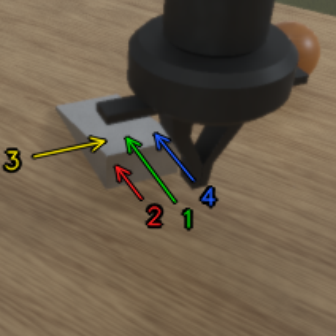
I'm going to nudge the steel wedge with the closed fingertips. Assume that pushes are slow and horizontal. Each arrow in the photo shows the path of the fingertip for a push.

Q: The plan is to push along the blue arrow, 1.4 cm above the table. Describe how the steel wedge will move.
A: It slides, and turns counterclockwise by about 15° (seen from above).
